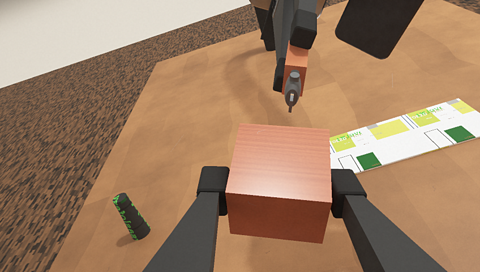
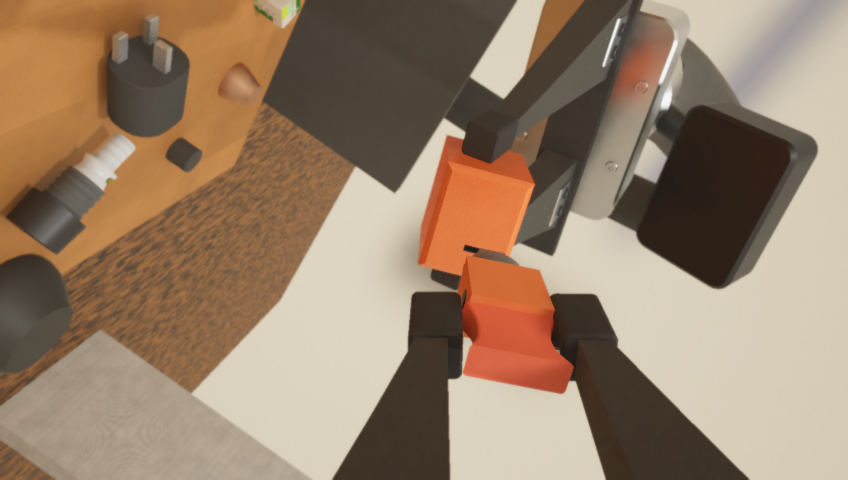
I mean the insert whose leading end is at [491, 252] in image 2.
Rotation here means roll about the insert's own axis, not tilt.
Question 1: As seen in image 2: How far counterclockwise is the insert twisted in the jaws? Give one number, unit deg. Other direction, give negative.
-11.7
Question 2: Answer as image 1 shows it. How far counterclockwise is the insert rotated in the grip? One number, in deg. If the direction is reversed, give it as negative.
11.7
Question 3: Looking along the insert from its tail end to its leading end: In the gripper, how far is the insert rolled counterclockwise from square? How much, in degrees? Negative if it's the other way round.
-11.7
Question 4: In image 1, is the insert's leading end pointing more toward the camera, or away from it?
Toward
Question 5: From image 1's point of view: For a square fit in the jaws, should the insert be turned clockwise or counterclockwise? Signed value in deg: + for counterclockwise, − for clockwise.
-11.7
